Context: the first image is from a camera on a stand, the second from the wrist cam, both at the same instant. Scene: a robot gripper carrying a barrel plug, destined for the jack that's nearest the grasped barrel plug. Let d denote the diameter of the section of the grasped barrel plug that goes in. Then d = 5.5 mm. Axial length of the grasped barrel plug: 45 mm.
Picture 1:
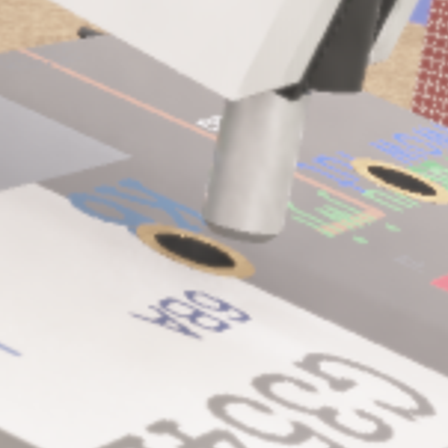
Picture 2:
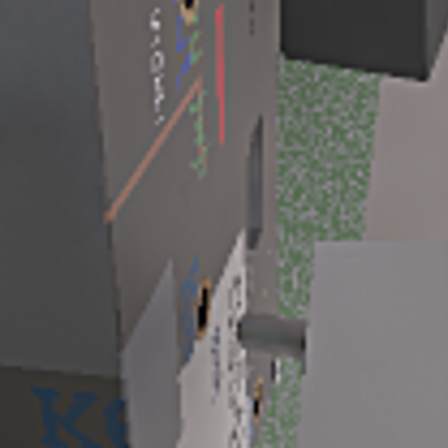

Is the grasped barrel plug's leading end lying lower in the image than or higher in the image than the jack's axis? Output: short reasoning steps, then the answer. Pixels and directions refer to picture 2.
Tip at (241, 328), jack at (203, 308)
Gap along the axis ≈ 4.0 mm
Pushed straight in, it lands at (212, 325)
Its miss has a component of 15.4 px toward the bottom of the picture
Scale that way ≈ 7.41 px/mm
Offset = 15.4 / 7.41 = 2.1 mm
Final answer: lower
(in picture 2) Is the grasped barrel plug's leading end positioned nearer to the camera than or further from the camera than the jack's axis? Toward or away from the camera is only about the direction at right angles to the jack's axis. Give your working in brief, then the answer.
Picture 2: tip at (241, 328), jack at (203, 308)
Picture 1: tip at (239, 235), jack at (195, 251)
Let g be the gap along the axis, d the offset away from picture 2's camera, and s the offset downward in picture 2
s ≈ 2.1 mm
In picture 2 it looks 5.4 mm out along the axis: 0.98 g + 0.22 d = 5.4
In picture 1 it looks 2.4 mm across the axis (right is positive): 0.58 d - 0.81 s = 2.4
Solving: g = 3.9 mm, d = 7.1 mm
Final answer: further
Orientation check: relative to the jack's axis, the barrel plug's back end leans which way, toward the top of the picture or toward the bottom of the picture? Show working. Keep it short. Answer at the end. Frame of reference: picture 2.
Tip at (241, 328)
10 mm back along its center line: (309, 341)
If it were straight, that would be at (312, 335)
The difference has a component of 5.4 px toward the bottom of the picture
At about 7.31 px/mm, that's 5.4 / 7.31 = 0.7 mm
Its back end leans asin(0.7 / 10) = 4° that way, so its tip points toward the top of the picture
Final answer: down
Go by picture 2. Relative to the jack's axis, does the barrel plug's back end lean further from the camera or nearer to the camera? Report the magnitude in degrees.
9° nearer
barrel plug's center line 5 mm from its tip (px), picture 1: (254, 162)
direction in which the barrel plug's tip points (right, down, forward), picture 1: [-0.17, 0.95, 0.26]
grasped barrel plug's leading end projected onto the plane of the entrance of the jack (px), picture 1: (219, 289)
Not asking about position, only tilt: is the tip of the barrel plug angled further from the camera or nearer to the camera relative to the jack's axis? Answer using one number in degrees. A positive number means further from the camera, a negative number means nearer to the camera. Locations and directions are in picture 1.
-5
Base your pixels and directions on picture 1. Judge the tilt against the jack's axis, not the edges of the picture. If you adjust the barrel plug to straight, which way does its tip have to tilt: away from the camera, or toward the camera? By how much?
Away from the camera, 5 degrees
